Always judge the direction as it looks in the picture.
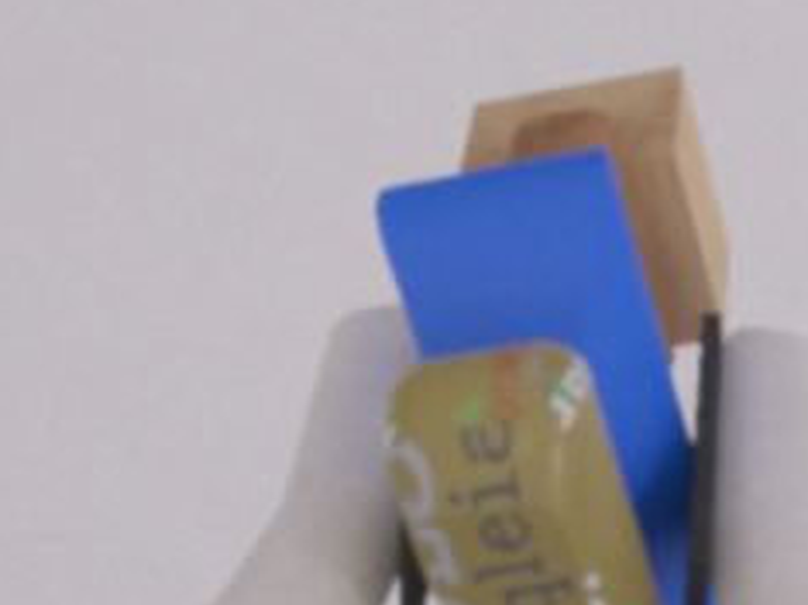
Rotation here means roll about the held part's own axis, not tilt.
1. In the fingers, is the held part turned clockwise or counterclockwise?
Counterclockwise
